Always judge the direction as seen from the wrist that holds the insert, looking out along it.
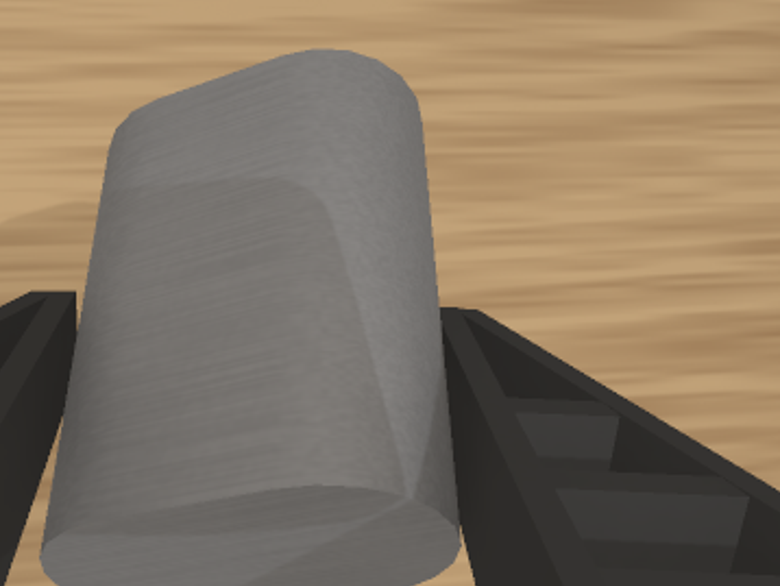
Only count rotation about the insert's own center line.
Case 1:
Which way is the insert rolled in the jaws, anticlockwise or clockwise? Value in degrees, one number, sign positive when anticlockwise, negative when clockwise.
27
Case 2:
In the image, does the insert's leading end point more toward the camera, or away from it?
Away
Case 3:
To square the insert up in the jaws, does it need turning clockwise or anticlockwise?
Clockwise
